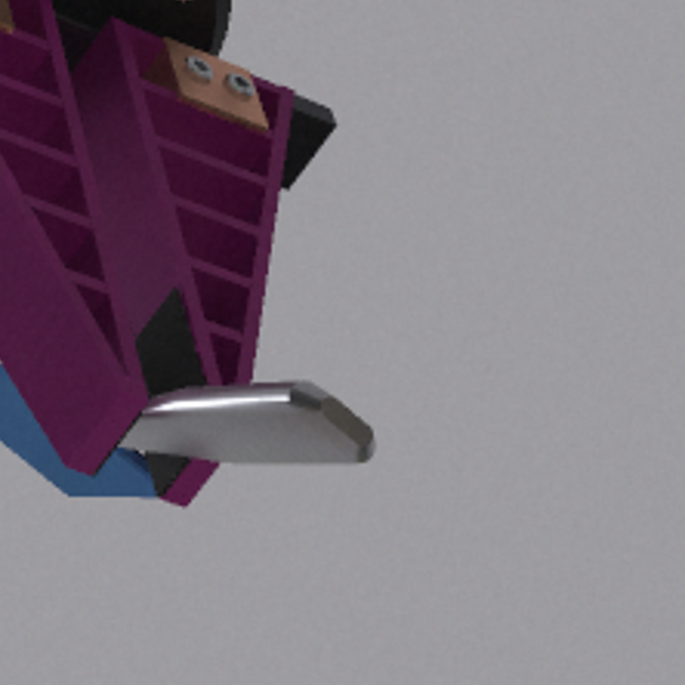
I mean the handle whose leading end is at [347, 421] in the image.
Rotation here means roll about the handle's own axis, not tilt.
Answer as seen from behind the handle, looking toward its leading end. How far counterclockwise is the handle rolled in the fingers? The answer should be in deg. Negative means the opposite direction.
20
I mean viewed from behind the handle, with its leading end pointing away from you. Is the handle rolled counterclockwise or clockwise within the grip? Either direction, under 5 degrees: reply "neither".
counterclockwise
